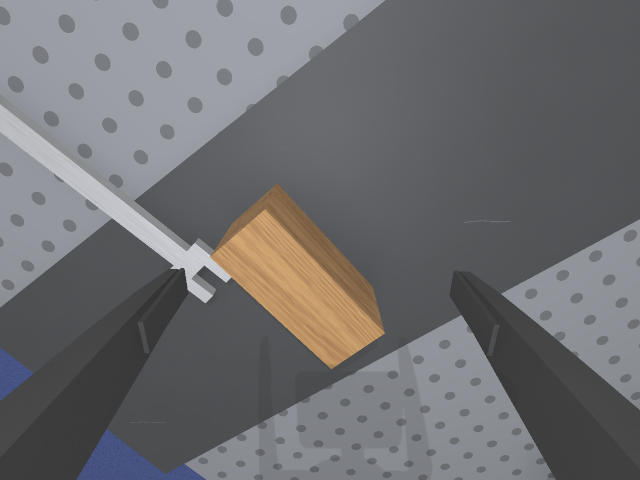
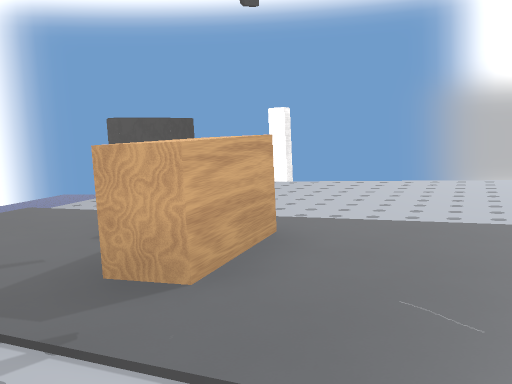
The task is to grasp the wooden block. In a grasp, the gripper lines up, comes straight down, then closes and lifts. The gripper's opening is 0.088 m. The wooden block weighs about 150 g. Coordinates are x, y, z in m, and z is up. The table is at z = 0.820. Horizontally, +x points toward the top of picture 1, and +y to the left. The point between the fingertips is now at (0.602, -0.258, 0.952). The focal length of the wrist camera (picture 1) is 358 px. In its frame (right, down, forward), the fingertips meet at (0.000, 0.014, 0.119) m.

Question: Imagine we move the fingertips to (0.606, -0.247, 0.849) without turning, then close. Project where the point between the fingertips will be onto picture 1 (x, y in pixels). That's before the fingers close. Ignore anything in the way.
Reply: (300, 190)

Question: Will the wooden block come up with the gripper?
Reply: No.

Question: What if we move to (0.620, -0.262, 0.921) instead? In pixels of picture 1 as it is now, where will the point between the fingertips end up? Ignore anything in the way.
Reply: (328, 203)

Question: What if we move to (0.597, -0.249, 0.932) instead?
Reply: (296, 268)
